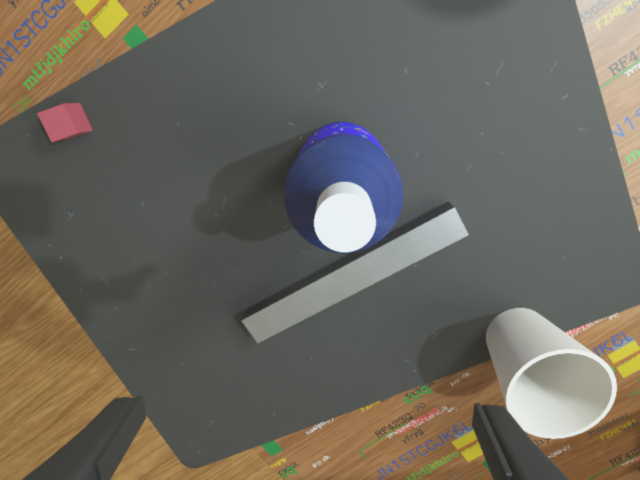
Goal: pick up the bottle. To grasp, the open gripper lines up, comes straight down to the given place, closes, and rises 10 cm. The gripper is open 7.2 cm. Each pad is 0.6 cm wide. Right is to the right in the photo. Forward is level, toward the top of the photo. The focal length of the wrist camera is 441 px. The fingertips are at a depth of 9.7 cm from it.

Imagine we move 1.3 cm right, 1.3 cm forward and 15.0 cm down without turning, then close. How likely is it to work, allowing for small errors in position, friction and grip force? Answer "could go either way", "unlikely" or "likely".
could go either way

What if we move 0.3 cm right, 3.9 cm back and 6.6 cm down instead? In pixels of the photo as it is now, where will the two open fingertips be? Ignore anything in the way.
[233, 374] and [418, 377]
